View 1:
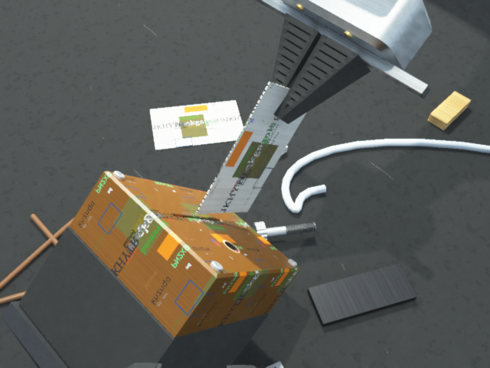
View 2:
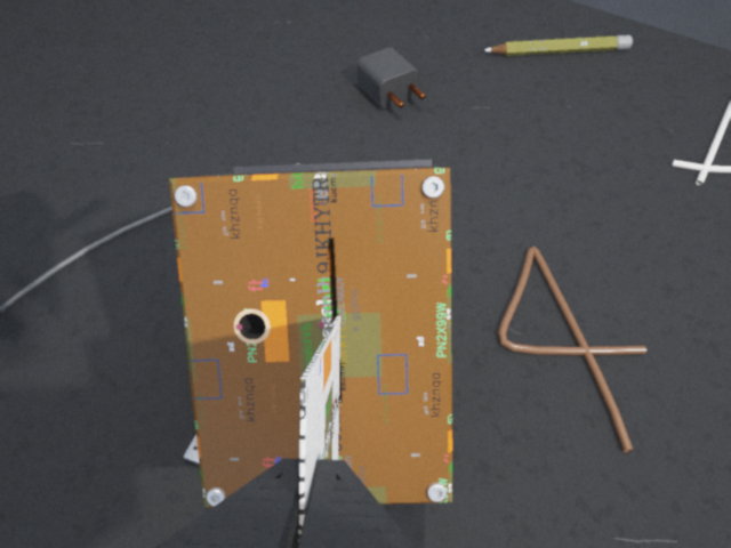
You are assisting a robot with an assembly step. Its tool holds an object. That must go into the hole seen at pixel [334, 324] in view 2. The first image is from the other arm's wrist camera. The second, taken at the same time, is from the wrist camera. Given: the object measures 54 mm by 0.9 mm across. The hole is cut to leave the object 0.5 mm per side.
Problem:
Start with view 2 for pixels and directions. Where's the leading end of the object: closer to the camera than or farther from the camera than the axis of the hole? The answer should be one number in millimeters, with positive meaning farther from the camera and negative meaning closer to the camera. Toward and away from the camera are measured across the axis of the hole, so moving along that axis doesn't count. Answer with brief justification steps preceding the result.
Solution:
View 2: tip at [337, 399], hole at [334, 324]
View 1: tip at [223, 212], hole at [199, 217]
Let g be the gap along the axis, d the offset away from view 2's camera, and s the offset to the right in view 2
s ≈ 5.9 mm
In view 2 it looks 23.1 mm out along the axis: 0.3 g + 0.95 d - 0.05 s = 23.1
In view 1 it looks 10.8 mm out along the axis: 0.96 g + 0.2 d + 0.17 s = 10.8
Solving: g = 5.4 mm, d = 22.9 mm
So: +22.9

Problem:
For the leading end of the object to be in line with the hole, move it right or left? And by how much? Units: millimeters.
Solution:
5.9 mm left

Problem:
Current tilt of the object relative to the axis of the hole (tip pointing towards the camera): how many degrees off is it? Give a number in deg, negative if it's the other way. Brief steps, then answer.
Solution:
If it were straight, the object would be seen about 25° from end-on
It's seen about 16° from end-on
Its rear end leans 25 - 16 = 9° closer to the camera, so its tip points farther from the camera
So: -9

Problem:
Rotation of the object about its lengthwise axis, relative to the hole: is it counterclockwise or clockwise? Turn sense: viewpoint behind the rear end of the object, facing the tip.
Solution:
clockwise
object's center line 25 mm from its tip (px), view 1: [242, 179]
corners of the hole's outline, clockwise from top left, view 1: [171, 213], [220, 219], [222, 221], [174, 215]
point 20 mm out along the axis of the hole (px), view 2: [329, 344]
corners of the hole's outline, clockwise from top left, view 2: [327, 240], [333, 240], [341, 402], [335, 402]
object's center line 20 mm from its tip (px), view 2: [332, 418]
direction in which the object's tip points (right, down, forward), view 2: [0.02, -0.04, 1.00]
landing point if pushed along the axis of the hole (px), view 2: [338, 392]
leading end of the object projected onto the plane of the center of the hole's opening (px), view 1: [218, 219]
